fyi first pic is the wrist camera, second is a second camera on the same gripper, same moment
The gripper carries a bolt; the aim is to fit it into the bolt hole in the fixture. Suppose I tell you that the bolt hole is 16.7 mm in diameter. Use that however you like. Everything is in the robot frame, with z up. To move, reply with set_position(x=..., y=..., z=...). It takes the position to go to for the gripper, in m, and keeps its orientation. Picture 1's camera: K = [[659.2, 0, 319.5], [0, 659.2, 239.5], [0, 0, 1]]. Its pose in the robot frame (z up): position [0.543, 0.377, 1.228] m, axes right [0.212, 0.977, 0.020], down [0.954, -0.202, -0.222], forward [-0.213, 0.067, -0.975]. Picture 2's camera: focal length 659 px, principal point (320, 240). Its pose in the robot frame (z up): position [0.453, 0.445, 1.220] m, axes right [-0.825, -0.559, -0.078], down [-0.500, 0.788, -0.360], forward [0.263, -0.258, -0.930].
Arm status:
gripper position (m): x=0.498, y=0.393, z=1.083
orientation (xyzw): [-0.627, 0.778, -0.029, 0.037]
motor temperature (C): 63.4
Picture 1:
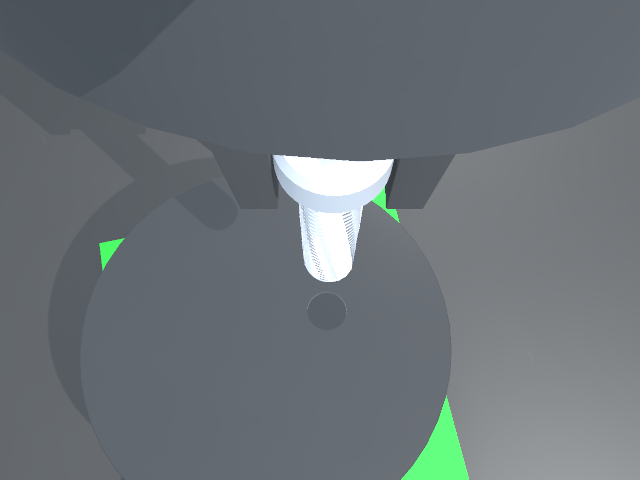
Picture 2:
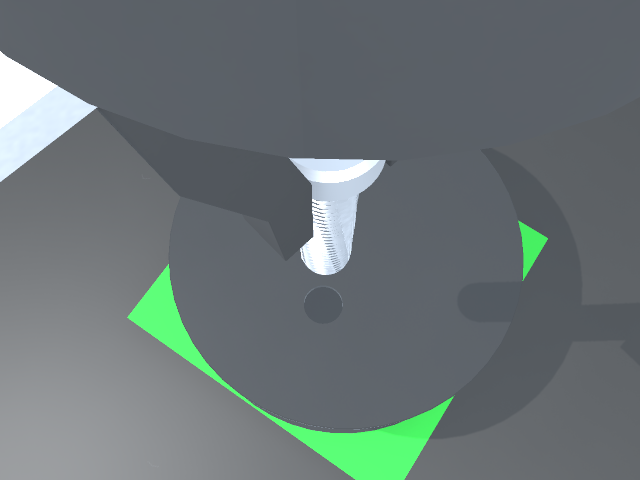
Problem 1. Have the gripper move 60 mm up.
set_position(x=0.498, y=0.393, z=1.143)
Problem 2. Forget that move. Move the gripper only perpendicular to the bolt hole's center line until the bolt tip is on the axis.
set_position(x=0.498, y=0.393, z=1.083)
